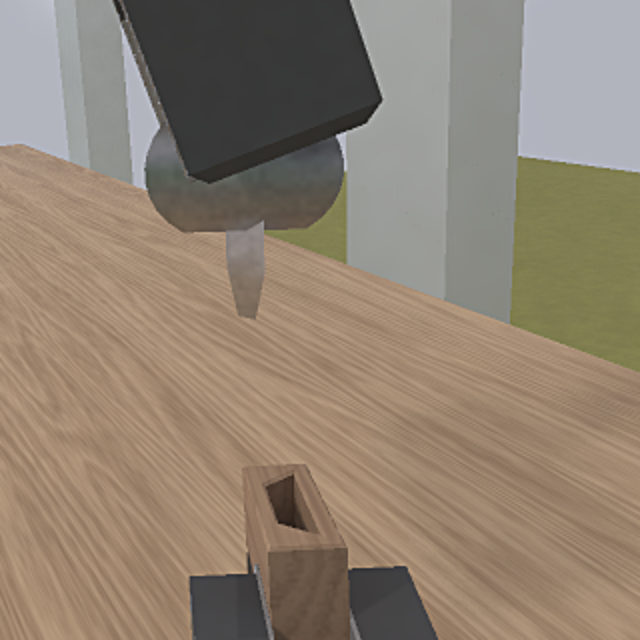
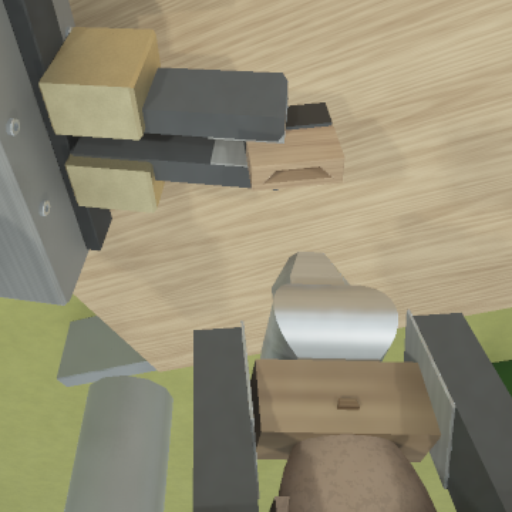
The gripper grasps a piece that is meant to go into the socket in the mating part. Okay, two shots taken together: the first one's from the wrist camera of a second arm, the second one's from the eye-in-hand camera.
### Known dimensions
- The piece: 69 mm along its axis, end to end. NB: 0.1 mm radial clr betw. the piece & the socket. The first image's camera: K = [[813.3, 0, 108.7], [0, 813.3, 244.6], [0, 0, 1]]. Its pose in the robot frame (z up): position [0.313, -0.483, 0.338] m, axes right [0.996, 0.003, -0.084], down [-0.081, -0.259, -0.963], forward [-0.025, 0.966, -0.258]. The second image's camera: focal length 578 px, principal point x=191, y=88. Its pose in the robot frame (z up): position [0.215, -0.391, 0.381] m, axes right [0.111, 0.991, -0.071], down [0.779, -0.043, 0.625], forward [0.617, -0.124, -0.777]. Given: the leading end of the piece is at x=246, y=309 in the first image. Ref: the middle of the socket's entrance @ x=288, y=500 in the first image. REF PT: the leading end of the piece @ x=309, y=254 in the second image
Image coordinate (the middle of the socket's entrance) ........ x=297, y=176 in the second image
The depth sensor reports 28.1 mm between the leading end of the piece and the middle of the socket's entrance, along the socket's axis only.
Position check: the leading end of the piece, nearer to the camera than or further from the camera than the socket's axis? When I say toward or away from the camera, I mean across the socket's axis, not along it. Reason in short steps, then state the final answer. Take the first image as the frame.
The first image: tip at x=246, y=309, socket at x=288, y=500
The second image: tip at x=309, y=254, socket at x=297, y=176
Let g be the gap along the axis, d the offset away from the first image's camera, and s the offset to the right in the first image
s ≈ -4.4 mm
In the first image it looks 23.7 mm out along the axis: 0.9 g + 0.44 d + 0.01 s = 23.7
In the second image it looks -1.8 mm across the axis (right is positive): 0.94 d - 0.33 s = -1.8
Solving: g = 28.1 mm, d = -3.5 mm
=> nearer
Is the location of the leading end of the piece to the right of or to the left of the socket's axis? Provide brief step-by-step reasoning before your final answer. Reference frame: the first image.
Tip at x=246, y=309, socket at x=288, y=500
Gap along the axis ≈ 28.1 mm
Pushed straight in, it lands at x=256, y=512
Its miss has a component of 32.9 px to the left
Scale that way ≈ 7.42 px/mm
Offset = 32.9 / 7.42 = 4.4 mm
=> left
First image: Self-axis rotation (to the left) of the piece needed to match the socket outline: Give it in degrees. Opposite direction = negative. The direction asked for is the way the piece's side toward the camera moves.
-7
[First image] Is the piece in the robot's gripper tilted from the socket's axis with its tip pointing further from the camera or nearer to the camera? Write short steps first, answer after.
Tip at x=246, y=309
10 mm back along its center line: x=244, y=234
If it were straight, that would be at x=243, y=234
The difference has a component of 0.5 px nearer to the camera
At about 1.1 px/mm, that's 0.5 / 1.1 = 0.5 mm
Its tail end leans asin(0.5 / 10) = 3° that way, so its tip points further from the camera
=> further
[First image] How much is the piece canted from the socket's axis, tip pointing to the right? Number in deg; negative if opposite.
-1
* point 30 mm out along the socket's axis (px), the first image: x=279, y=289
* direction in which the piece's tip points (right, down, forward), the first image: [0.06, 0.98, 0.19]
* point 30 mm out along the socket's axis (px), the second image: x=322, y=273
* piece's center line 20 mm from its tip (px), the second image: x=325, y=340
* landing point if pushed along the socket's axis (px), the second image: x=287, y=164
